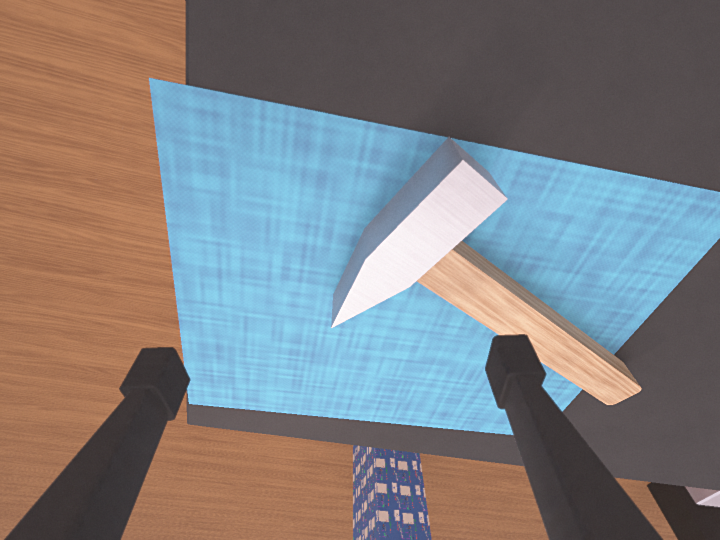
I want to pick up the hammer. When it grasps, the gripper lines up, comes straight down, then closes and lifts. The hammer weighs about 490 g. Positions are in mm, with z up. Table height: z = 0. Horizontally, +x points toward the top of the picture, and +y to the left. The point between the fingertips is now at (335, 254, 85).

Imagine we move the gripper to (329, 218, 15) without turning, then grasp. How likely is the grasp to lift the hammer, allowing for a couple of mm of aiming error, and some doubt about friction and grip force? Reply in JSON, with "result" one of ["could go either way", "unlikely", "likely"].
{"result": "could go either way"}

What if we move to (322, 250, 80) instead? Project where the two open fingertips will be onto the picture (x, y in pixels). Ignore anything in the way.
(212, 375) and (488, 365)

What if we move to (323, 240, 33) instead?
(264, 286) and (481, 278)
